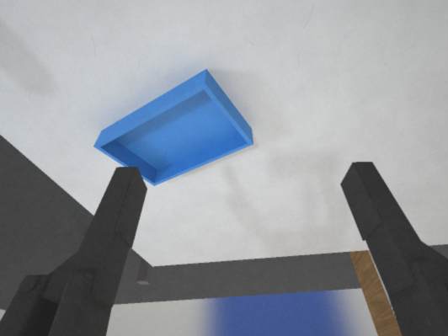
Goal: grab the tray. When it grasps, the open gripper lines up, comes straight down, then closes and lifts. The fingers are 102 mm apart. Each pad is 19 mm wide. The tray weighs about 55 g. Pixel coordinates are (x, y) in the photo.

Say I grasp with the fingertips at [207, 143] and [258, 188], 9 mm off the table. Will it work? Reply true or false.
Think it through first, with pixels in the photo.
Way in: clear.
The fingers overlap it by 13 mm from their tips.
Width at the pads: 8 mm
Once gripped, the pads press on it head-on.
Weight: about 55 g
Center of mass: [176, 134], 43 mm horizontally from the middle of where it's gripped
The pads can hold that.
Answer: true
